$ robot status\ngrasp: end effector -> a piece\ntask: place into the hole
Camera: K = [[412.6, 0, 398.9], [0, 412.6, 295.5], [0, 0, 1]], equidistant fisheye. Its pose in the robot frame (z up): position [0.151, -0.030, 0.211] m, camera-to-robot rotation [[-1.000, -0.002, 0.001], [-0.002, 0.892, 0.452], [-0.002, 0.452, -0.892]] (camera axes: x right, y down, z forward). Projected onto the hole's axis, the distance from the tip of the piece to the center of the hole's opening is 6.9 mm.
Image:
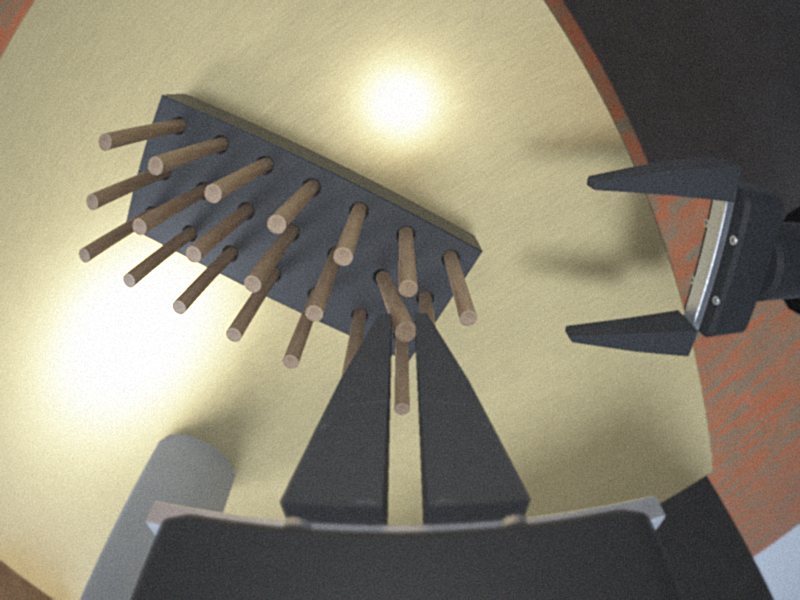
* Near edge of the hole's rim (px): (382, 270)
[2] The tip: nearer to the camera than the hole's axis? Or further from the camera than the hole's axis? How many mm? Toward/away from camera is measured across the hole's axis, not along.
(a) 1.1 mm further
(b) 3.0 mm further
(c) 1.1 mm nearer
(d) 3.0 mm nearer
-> d
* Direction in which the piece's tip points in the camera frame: [-0.13, -0.26, 0.96]
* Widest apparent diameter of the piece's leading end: 14 px
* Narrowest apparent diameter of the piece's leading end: 13 px
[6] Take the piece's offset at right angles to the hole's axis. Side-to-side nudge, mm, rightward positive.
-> -0.7 mm
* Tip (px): (383, 277)
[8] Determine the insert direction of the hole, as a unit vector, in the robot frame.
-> [0.00, 0.00, -1.00]
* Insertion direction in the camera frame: [0.00, -0.45, 0.89]
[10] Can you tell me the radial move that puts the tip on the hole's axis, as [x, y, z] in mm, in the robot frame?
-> [1.1, 2.9, 0.0]
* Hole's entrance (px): (381, 277)
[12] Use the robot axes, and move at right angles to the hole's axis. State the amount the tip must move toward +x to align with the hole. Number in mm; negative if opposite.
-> 1.1
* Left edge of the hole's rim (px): (373, 276)
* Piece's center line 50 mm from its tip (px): (395, 308)
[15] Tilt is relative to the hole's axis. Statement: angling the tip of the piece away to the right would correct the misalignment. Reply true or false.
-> true
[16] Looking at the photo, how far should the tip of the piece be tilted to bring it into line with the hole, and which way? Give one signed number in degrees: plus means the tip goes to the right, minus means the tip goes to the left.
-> 6°
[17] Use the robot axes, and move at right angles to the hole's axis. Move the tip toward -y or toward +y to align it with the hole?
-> +y
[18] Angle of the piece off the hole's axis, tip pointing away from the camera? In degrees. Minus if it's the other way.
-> 12
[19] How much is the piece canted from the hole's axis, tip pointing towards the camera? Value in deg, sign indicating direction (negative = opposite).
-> -12
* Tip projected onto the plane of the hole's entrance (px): (383, 271)
